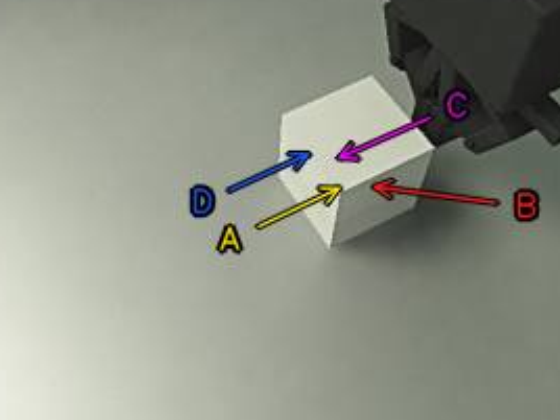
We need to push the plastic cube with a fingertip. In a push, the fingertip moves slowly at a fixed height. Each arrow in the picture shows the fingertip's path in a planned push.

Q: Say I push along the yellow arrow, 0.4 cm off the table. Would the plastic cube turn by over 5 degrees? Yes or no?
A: No
